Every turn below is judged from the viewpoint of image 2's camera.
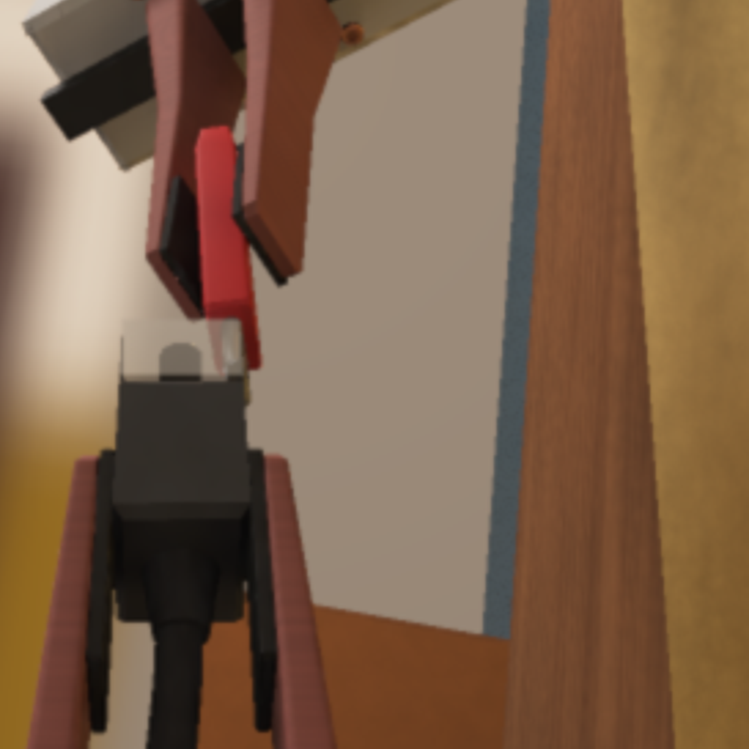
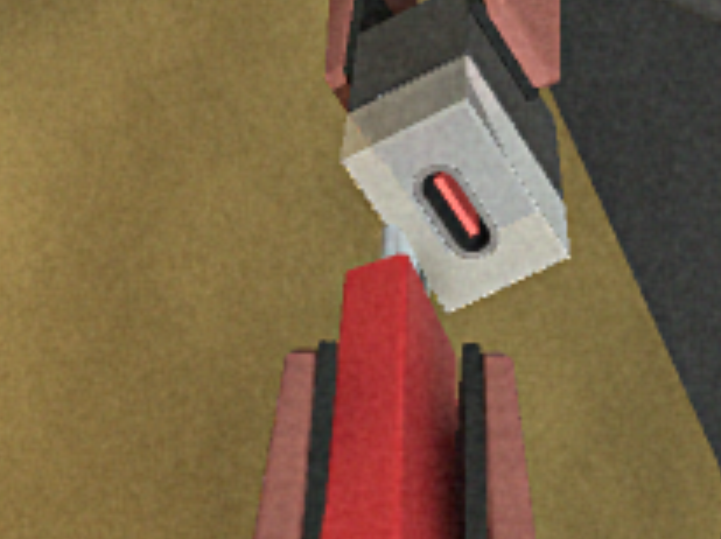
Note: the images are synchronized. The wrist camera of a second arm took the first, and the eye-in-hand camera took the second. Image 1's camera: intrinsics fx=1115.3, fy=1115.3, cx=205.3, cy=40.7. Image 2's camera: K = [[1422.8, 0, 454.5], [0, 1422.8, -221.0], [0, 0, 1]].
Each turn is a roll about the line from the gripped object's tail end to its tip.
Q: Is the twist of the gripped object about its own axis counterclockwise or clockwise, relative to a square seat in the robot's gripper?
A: counterclockwise
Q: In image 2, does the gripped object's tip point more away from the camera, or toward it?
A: away
